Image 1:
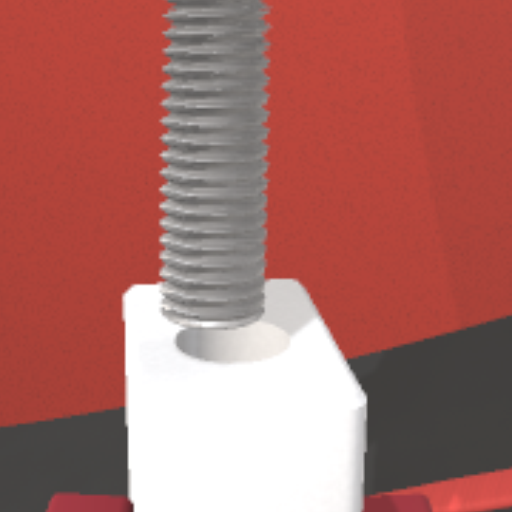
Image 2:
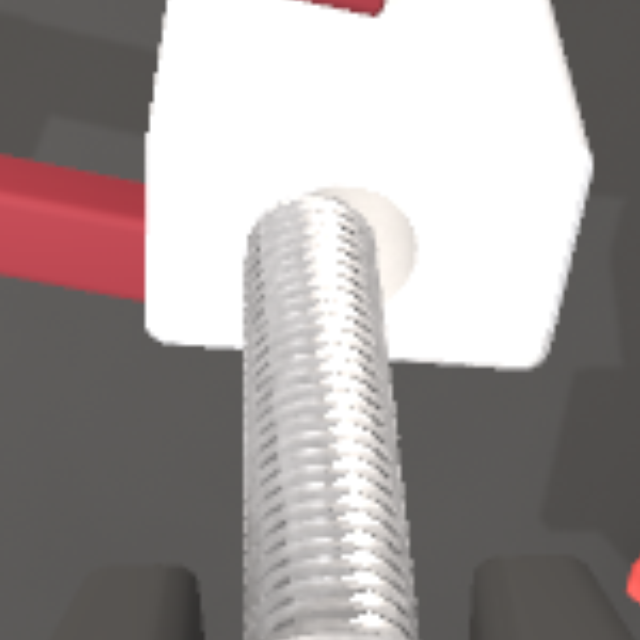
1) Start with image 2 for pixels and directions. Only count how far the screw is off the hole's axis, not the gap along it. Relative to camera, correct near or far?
Far
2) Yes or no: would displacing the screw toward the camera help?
No
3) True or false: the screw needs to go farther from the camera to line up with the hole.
True
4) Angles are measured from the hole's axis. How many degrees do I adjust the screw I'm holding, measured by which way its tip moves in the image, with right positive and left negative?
2°
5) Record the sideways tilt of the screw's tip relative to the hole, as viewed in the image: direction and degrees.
Left, 2°
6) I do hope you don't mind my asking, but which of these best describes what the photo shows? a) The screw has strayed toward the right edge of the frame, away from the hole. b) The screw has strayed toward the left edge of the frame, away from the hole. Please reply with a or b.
b
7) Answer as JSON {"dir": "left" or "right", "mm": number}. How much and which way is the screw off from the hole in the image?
{"dir": "left", "mm": 3}
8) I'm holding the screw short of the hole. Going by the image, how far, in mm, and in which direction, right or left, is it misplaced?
3 mm, left
